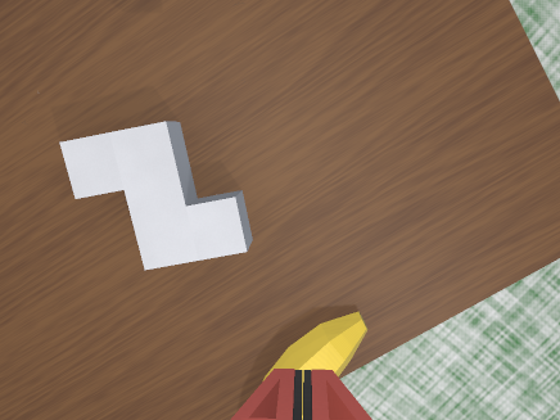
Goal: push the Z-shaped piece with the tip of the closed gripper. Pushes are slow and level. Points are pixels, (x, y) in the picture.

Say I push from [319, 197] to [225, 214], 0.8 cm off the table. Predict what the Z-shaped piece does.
It slides, and turns clockwise by about 15° (seen from above).

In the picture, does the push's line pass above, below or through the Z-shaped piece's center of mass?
Below it

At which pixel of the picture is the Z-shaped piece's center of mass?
[162, 194]

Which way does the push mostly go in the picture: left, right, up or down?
left
